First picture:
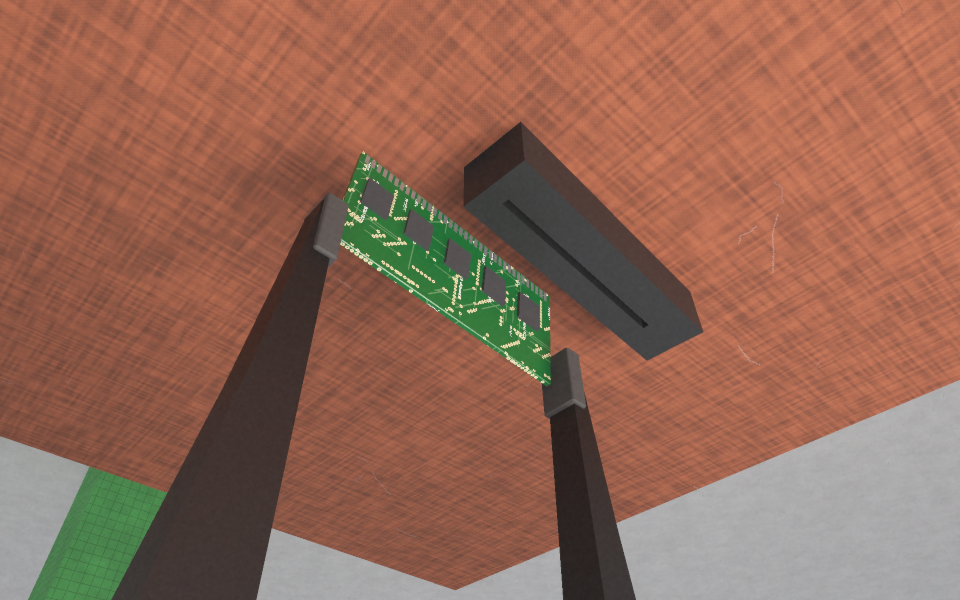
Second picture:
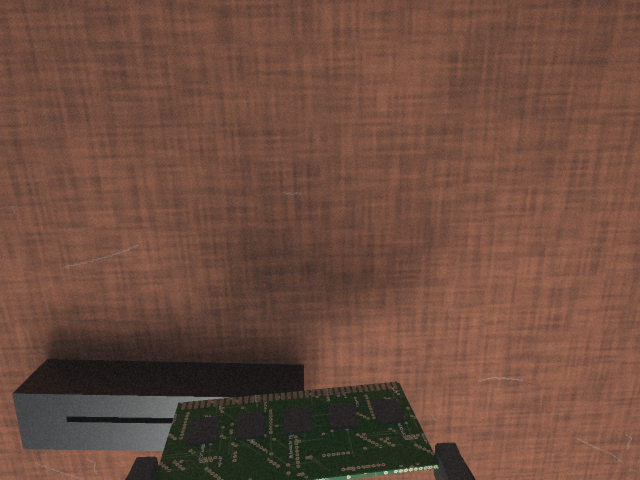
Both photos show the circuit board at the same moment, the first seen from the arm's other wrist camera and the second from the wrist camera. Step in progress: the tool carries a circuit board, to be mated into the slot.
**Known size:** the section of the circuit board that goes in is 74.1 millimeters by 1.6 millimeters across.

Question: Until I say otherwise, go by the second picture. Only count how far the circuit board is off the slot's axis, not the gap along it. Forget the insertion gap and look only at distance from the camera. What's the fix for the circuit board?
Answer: Move it away from the camera.
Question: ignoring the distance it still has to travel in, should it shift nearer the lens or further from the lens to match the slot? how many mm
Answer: further from the lens, 22.7 mm
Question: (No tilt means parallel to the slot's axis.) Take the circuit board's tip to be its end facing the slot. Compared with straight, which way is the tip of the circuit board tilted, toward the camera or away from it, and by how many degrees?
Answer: Away from the camera, 2.4°
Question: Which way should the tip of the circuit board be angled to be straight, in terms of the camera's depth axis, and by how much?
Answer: Toward the camera, 2.4°
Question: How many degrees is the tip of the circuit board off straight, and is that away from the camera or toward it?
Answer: 2.4°, away from the camera
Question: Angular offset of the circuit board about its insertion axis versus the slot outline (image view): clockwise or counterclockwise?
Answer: counterclockwise
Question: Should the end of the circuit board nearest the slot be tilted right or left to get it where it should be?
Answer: right
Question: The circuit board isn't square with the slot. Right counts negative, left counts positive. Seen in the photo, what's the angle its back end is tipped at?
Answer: -4.3°
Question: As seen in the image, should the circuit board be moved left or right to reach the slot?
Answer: Left
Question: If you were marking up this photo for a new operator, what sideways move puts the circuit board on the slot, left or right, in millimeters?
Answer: Left, 36.2 mm
